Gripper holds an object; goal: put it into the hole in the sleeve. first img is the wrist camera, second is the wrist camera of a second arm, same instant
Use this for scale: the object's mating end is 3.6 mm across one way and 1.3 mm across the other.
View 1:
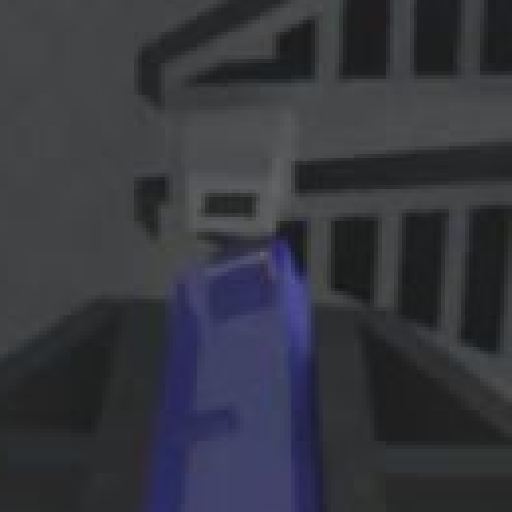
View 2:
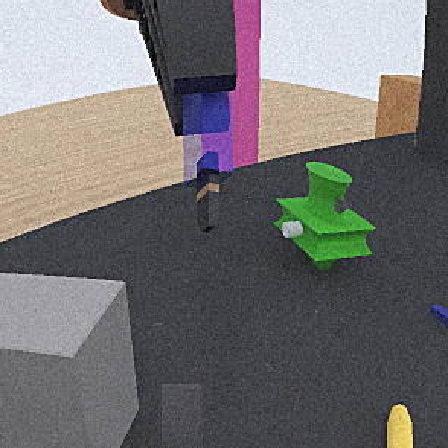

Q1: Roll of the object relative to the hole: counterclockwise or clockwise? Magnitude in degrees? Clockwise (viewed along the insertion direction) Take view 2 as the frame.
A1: Counterclockwise, 21°

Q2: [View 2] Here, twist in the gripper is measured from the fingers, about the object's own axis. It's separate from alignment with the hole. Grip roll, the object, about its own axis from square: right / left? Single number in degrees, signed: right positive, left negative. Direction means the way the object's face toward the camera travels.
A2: 21

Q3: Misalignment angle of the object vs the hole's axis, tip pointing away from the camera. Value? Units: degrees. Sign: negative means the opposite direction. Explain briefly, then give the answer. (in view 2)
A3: Tip at (208, 229)
10 mm back along its center line: (207, 153)
If it were straight, that would be at (207, 153)
The difference has a component of 0.0 px toward the camera
At about 3.64 px/mm, that's 0.0 / 3.64 = 0.0 mm
Its tail end leans asin(0.0 / 10) = 0° that way
Final answer: 0

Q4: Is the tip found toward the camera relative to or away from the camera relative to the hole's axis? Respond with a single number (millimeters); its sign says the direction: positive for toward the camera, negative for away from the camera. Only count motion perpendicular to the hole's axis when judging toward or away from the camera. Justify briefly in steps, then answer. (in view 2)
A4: View 2: tip at (208, 229), hole at (181, 385)
View 1: tip at (242, 247), hole at (229, 205)
Let g be the gap along the axis, d the offset away from view 2's camera, and s the offset to the right in view 2
s ≈ 3.2 mm
In view 2 it looks 18.2 mm out along the axis: 1.0 g - 0.05 d = 18.2
In view 1 it looks 1.0 mm across the axis (right is positive): -1.0 d - 0.01 s = 1.0
Solving: g = 18.1 mm, d = -1.0 mm
Final answer: 1.0
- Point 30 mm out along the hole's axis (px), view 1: (217, 375)
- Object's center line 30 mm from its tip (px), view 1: (233, 490)
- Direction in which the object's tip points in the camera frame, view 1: [0.04, -0.22, 0.98]
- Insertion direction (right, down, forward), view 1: [0.04, -0.22, 0.98]
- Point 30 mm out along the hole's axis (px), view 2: (181, 144)
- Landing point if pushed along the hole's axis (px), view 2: (209, 384)
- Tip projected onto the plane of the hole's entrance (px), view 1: (245, 164)

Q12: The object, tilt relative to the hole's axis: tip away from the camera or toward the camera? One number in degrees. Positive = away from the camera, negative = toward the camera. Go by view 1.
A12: 0

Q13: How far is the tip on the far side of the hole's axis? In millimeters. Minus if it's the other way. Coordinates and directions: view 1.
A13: -3.2

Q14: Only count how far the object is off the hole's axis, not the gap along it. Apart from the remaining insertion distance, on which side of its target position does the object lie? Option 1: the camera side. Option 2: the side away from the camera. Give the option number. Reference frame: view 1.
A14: 1
